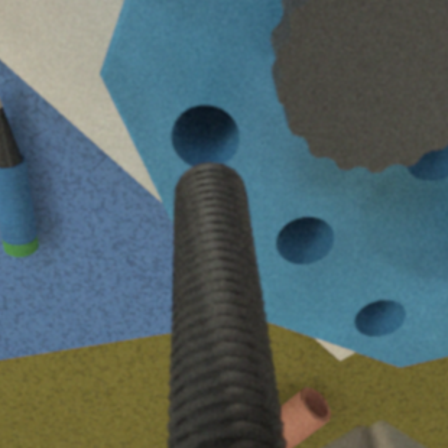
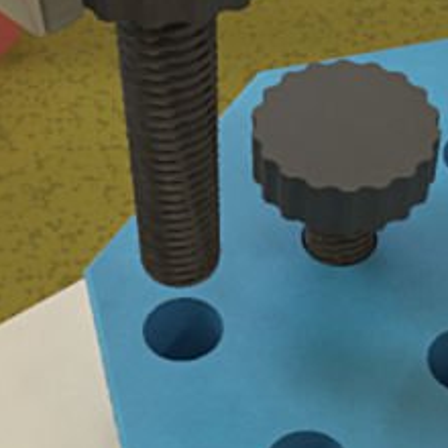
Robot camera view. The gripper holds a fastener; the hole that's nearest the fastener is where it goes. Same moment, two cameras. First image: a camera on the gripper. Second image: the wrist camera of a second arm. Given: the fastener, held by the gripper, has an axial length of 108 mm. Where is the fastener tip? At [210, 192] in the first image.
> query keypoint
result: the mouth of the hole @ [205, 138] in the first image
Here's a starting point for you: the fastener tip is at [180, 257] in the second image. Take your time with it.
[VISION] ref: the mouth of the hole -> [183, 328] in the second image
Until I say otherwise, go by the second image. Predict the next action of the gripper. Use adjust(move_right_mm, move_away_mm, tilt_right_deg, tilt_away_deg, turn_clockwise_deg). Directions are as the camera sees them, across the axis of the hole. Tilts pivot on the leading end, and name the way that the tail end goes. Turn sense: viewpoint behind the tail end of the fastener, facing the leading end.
adjust(-1.2, 1.7, -1, 3, 0)
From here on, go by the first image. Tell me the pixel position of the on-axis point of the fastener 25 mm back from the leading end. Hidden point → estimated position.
[214, 250]
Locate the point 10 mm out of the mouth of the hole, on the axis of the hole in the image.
[205, 153]
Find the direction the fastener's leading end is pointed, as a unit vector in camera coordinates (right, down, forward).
[-0.07, -0.68, 0.73]
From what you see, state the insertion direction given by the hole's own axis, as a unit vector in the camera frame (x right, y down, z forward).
[-0.04, -0.65, 0.76]
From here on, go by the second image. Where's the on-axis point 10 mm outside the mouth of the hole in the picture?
[180, 305]
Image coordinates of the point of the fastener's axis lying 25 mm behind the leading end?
[176, 189]
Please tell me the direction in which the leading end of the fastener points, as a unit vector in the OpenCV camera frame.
[-0.03, 0.56, 0.83]
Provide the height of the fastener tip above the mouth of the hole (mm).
31
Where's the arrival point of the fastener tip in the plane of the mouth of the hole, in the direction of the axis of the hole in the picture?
[188, 333]
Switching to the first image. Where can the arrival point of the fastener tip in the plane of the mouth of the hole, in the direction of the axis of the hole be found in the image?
[210, 142]
